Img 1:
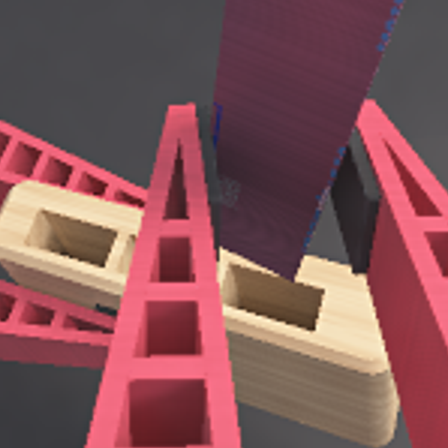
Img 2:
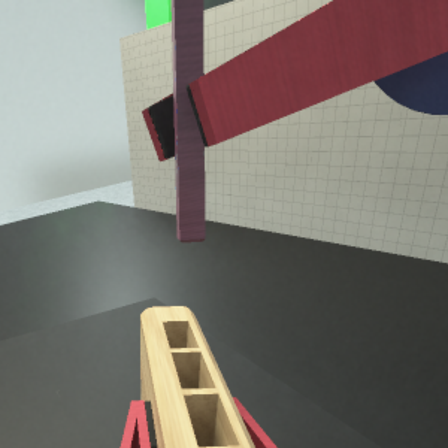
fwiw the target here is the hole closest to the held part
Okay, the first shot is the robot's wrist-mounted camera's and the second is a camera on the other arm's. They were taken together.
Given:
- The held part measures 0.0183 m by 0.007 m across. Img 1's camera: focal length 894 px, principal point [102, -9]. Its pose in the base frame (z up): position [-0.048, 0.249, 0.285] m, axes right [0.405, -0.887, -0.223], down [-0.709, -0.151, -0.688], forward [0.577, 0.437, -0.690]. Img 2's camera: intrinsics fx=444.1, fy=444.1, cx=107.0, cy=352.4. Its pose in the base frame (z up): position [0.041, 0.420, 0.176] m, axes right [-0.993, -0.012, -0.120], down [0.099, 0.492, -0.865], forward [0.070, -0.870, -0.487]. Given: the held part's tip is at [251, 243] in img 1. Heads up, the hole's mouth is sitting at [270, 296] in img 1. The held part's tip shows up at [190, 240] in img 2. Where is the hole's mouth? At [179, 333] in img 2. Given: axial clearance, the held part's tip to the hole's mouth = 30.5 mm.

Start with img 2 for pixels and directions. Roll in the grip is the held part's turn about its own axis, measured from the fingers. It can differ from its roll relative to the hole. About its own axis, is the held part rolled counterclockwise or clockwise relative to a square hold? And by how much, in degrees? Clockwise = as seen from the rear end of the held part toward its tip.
clockwise, 28°

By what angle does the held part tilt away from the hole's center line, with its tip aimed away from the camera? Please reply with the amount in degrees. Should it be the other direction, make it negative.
-11

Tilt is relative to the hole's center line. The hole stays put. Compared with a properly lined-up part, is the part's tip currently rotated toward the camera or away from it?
The tip is rotated 11° toward the camera.

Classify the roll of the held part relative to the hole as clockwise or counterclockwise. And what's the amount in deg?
clockwise, 6°

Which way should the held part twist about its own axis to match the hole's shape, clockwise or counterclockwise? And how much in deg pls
counterclockwise, 6°

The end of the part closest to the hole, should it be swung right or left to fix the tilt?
It should be swung left.

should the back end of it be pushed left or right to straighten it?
right

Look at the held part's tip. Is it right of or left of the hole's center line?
right
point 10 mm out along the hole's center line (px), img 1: [265, 277]
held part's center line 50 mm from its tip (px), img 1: [287, 100]
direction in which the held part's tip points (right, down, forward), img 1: [0.04, 0.60, 0.80]
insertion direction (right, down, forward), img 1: [0.24, 0.62, 0.75]
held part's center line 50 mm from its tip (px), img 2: [187, 46]
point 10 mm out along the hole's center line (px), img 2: [180, 305]
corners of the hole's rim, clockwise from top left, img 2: [162, 321], [188, 320], [199, 347], [169, 348]
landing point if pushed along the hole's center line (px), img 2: [185, 333]
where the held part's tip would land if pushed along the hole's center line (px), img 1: [268, 305]

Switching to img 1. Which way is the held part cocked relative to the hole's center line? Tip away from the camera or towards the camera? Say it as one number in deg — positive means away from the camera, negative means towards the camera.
4
